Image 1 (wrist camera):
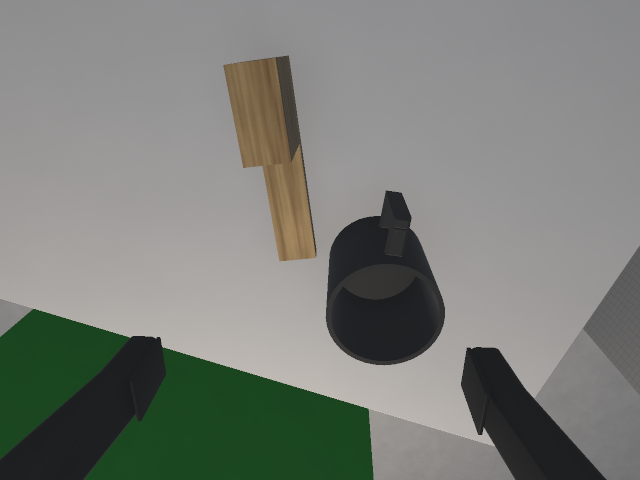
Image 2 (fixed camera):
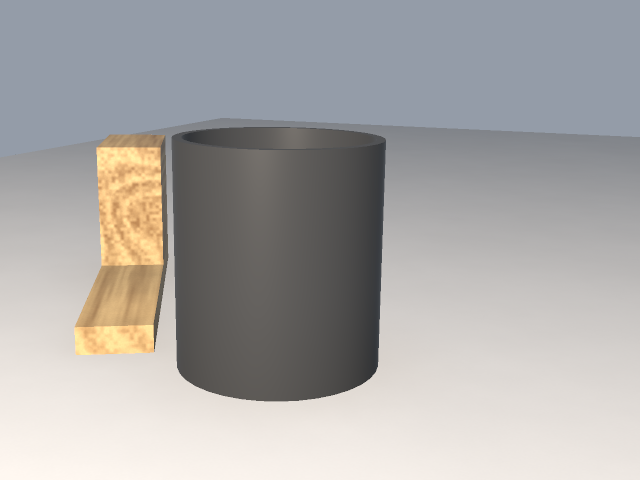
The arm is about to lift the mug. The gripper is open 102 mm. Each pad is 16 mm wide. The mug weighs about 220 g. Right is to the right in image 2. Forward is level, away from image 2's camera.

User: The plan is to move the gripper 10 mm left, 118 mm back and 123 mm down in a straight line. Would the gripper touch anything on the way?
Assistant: No
